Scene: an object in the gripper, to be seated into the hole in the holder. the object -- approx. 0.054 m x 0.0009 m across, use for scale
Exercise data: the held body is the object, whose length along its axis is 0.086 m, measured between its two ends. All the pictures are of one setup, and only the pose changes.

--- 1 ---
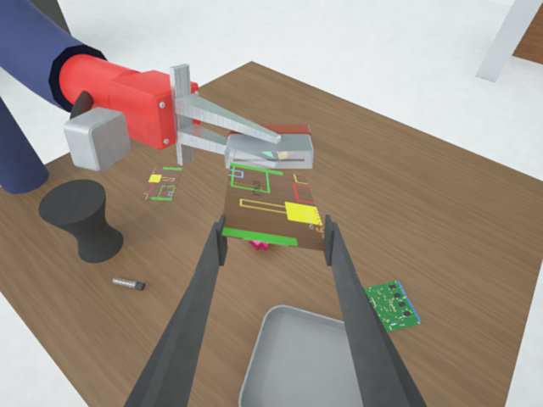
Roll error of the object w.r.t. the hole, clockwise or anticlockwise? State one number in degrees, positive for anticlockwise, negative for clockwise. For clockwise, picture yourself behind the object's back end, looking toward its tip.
-13
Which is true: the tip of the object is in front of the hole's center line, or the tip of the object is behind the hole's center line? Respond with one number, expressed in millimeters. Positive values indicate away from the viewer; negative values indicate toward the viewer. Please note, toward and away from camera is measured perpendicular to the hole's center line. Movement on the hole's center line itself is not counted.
-4
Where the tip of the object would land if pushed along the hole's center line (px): (269, 155)

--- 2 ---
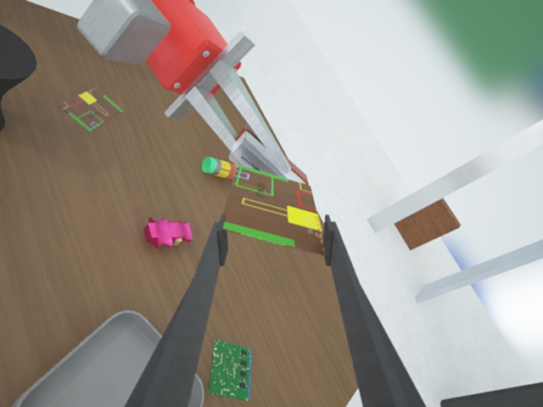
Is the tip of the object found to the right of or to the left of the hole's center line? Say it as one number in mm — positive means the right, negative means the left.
2
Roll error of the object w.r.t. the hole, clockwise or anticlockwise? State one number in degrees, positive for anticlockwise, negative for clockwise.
25
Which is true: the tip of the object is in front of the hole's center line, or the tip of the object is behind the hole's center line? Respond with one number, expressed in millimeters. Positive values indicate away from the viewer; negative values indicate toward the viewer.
-6
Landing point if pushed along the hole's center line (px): (274, 174)

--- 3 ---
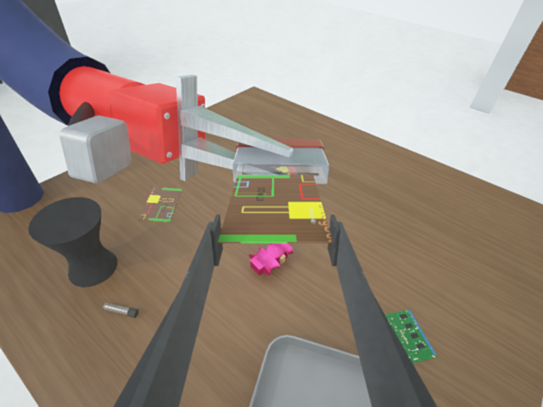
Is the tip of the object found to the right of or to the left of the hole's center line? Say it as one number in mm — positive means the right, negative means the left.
-4
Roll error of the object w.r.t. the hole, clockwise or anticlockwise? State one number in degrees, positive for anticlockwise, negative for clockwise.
1
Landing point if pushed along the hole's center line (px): (275, 173)

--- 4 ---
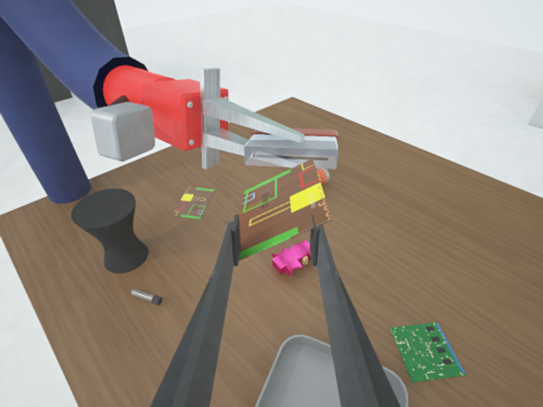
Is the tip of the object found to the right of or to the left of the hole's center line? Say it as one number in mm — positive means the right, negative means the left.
-4
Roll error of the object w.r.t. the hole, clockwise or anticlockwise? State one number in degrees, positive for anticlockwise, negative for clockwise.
28
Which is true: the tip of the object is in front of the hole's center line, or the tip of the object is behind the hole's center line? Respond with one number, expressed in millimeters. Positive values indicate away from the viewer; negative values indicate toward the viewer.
11
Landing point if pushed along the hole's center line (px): (280, 169)

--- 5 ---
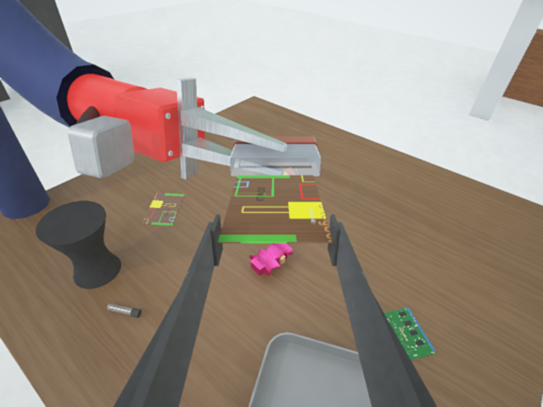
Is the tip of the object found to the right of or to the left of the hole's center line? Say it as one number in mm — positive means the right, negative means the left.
0
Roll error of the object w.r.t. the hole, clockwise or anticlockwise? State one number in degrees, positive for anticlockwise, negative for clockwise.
0
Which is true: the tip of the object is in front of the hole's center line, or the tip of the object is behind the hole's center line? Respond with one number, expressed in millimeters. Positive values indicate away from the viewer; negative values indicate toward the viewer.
0
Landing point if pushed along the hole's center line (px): (275, 167)

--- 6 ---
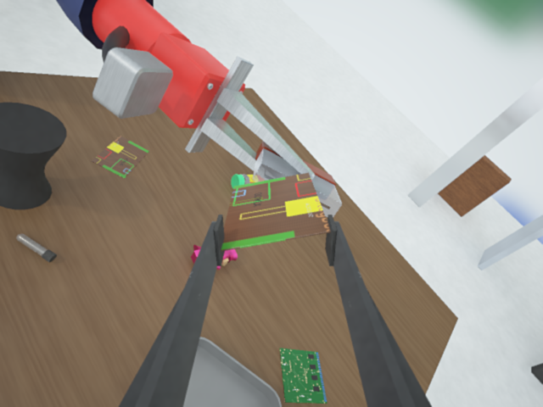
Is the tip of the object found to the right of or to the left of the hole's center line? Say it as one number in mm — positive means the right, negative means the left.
-19
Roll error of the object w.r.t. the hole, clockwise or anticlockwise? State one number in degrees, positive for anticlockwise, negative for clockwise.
39
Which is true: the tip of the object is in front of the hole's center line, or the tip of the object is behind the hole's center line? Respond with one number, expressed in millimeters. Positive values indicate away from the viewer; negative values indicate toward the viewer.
-13
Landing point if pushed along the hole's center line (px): (271, 178)
